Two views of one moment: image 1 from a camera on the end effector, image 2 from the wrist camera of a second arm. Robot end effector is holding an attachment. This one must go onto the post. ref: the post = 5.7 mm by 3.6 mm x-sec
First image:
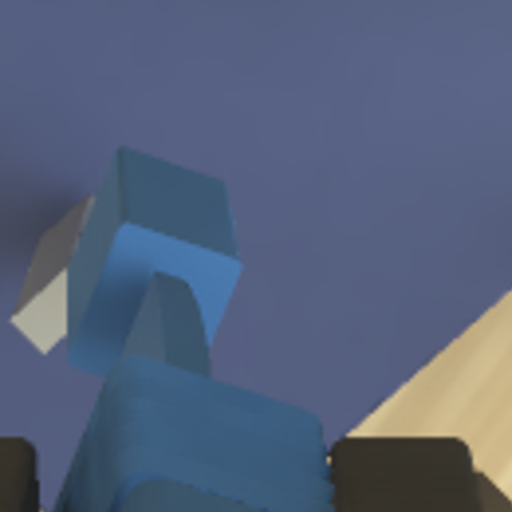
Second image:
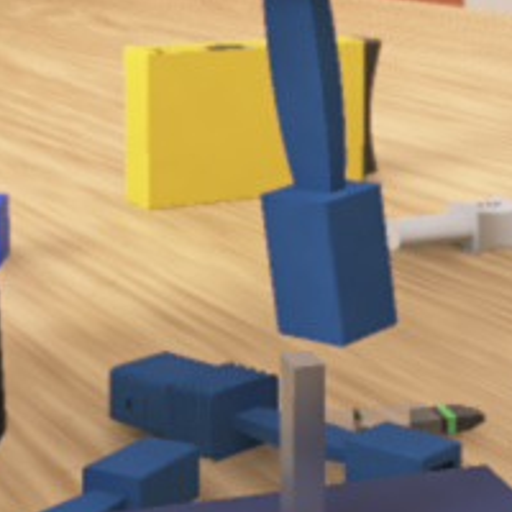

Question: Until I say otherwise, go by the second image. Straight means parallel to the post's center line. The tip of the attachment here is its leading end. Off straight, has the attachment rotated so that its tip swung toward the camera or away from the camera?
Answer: Away from the camera

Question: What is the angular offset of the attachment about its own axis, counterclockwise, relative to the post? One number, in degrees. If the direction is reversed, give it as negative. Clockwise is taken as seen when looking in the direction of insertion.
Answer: 25

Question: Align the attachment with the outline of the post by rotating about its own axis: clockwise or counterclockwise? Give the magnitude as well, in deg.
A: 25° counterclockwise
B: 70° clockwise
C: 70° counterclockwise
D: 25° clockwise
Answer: D

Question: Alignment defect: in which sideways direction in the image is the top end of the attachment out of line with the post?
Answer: Left

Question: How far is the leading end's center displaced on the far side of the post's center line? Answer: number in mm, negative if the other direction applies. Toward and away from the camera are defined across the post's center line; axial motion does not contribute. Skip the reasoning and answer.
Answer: -10.1

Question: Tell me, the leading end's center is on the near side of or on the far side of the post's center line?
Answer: near side
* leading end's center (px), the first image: [147, 228]
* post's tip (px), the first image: [54, 311]
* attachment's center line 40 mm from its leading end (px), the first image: [169, 490]
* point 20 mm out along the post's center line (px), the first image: [26, 401]
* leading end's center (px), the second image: [338, 329]
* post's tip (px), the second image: [302, 358]
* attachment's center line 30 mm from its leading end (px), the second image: [302, 51]
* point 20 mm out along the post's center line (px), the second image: [302, 183]
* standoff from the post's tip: 6.2 mm
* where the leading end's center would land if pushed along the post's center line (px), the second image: [337, 386]
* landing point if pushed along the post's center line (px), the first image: [151, 206]
